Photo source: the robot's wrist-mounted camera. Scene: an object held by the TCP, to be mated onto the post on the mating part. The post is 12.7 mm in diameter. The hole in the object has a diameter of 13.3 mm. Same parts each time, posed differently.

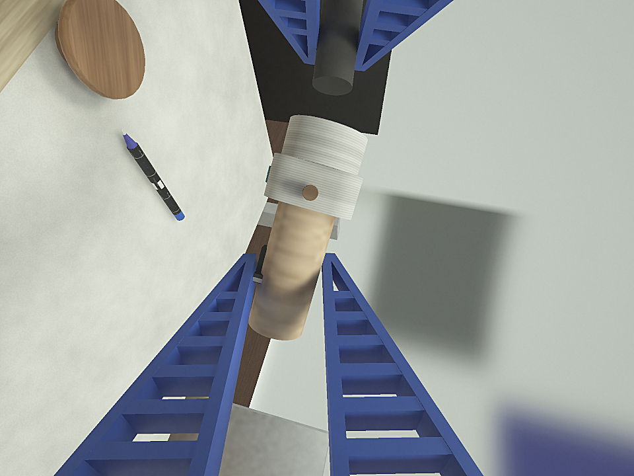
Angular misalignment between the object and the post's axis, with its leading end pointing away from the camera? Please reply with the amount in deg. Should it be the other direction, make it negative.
-8
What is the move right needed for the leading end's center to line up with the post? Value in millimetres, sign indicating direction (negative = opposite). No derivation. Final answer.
-0.7
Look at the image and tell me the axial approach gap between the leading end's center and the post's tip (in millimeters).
15.2

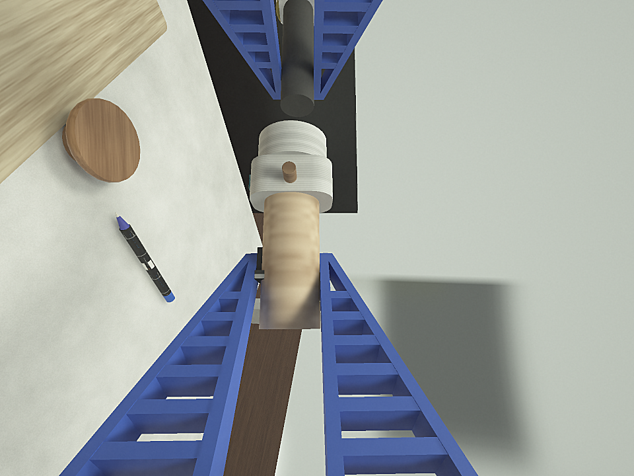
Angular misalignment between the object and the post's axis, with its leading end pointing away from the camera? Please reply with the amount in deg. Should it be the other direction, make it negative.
0
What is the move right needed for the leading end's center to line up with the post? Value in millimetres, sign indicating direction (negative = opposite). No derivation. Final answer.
1.4
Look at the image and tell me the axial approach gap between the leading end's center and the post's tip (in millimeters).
16.2

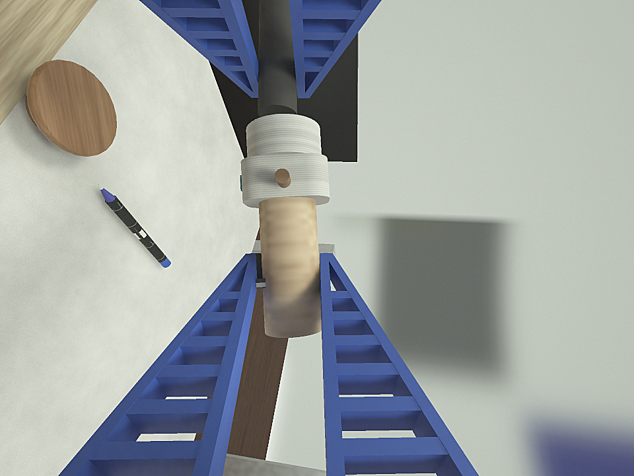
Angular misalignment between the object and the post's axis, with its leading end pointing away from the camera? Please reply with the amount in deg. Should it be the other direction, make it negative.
-1
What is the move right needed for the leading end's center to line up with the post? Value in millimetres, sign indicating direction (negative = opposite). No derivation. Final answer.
-2.0
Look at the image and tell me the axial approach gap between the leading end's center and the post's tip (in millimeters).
5.2

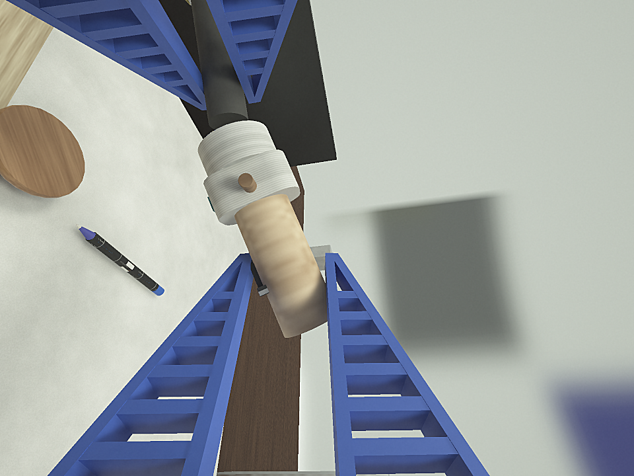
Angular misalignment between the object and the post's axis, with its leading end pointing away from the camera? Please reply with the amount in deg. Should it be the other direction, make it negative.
3
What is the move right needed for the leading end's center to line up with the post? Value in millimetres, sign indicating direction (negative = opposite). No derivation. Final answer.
-0.6
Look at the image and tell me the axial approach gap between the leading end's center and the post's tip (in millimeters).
5.4

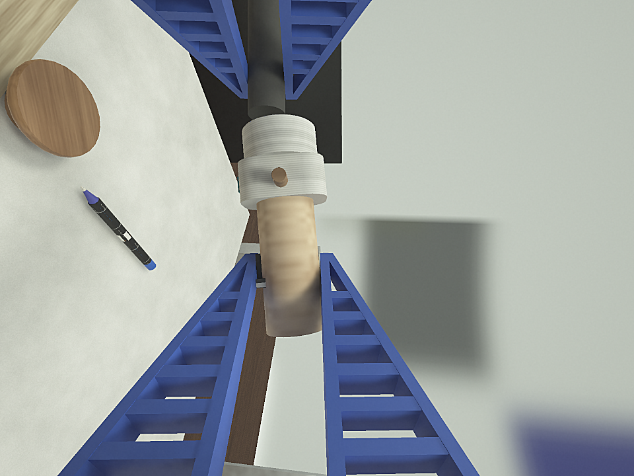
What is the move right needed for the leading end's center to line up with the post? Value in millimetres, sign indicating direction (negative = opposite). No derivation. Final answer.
-4.0
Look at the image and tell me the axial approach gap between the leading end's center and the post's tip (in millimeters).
6.9

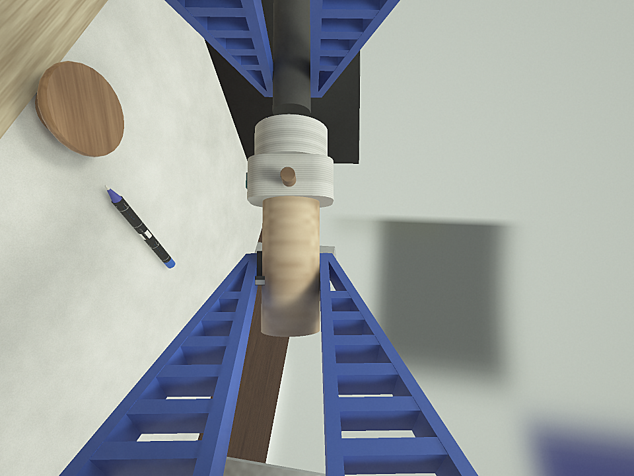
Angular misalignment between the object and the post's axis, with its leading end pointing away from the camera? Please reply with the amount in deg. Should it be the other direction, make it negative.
0
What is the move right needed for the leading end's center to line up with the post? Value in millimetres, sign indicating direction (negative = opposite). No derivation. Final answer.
0.0
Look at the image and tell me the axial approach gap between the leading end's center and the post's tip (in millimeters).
6.2

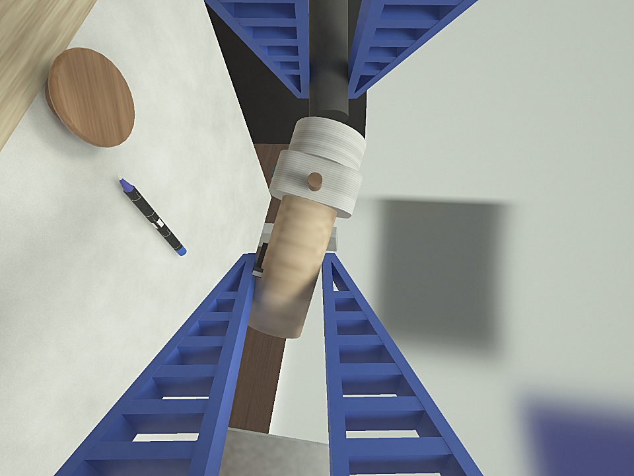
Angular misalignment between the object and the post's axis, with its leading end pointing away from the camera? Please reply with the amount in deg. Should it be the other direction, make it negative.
3
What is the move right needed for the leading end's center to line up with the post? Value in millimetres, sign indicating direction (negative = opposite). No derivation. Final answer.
-0.8
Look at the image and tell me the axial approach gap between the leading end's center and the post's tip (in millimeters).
5.2
